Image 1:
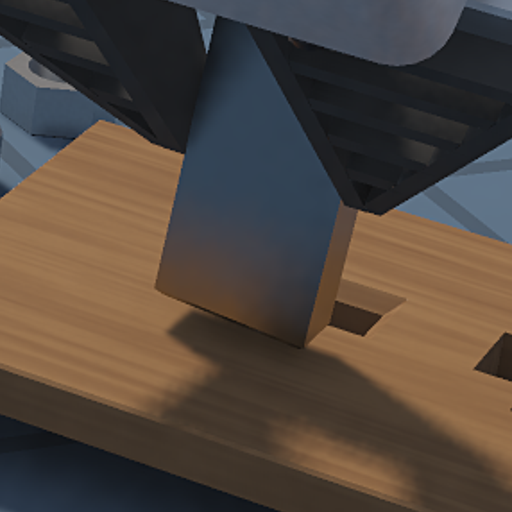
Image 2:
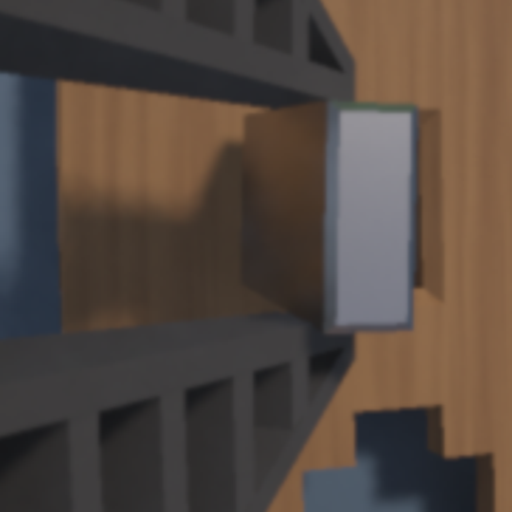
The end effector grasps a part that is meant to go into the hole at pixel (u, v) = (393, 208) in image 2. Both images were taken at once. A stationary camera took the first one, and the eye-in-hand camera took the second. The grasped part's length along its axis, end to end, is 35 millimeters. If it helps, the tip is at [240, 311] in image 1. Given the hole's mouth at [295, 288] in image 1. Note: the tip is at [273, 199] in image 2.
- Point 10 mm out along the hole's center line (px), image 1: [309, 205]
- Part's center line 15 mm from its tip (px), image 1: [270, 185]
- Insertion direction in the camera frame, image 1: [-0.08, 0.90, 0.43]
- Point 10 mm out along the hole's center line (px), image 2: [424, 206]
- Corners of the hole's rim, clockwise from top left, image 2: [357, 125], [425, 126], [429, 289], [361, 292]
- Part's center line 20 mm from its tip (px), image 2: [322, 208]
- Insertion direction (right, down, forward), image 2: [-0.38, 0.00, 0.93]
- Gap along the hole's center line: 3 mm
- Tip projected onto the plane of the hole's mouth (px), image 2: [268, 199]
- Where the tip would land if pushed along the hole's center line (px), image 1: [236, 334]

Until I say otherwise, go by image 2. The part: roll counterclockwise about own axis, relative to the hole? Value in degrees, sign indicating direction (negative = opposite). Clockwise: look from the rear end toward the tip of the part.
-1

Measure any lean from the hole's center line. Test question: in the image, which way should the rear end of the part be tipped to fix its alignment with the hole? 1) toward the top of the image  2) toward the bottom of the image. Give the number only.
1

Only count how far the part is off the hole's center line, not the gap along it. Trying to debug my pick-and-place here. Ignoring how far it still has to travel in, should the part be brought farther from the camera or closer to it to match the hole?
Farther

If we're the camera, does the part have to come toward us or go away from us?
away from us

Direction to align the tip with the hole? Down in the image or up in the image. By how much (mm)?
2 mm down

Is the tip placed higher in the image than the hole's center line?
Yes
